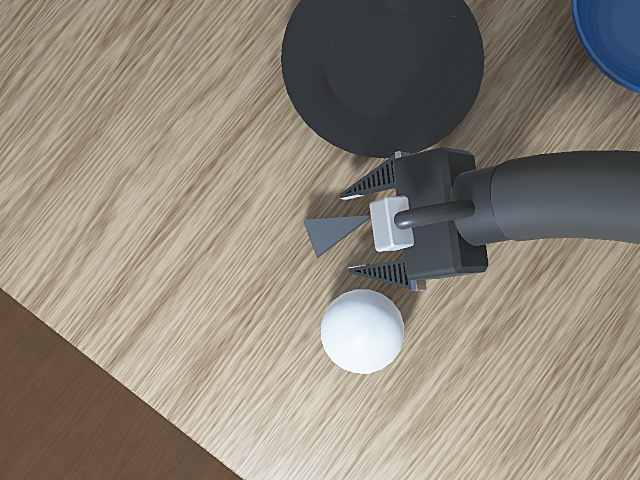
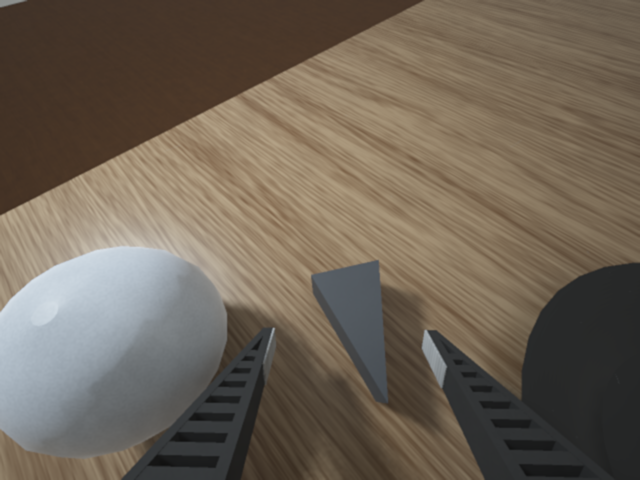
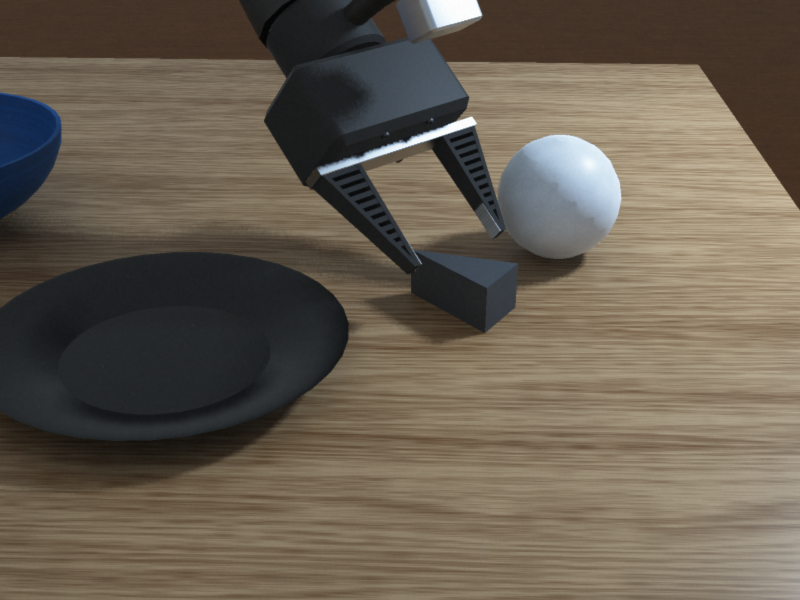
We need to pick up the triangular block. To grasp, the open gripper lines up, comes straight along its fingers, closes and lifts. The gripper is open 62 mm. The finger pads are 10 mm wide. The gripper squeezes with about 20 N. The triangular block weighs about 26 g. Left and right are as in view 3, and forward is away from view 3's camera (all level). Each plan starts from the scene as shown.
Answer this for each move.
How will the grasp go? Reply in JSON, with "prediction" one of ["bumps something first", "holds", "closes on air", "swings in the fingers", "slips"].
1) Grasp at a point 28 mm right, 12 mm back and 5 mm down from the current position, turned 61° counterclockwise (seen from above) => {"prediction": "slips"}
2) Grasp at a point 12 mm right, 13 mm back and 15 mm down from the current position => {"prediction": "holds"}
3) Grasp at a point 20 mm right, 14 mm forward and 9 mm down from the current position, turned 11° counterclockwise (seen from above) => {"prediction": "bumps something first"}
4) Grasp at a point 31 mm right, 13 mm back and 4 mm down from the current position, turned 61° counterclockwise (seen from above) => {"prediction": "slips"}
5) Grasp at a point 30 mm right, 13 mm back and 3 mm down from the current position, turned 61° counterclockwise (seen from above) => {"prediction": "slips"}
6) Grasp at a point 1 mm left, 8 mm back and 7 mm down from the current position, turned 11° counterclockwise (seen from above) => {"prediction": "holds"}
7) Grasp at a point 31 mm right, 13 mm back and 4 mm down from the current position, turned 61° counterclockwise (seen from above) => {"prediction": "slips"}
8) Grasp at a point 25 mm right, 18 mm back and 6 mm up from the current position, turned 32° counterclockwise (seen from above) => {"prediction": "closes on air"}
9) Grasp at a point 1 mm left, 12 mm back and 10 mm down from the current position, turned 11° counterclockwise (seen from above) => {"prediction": "holds"}
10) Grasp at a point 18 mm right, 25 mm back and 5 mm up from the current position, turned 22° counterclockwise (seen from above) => {"prediction": "closes on air"}
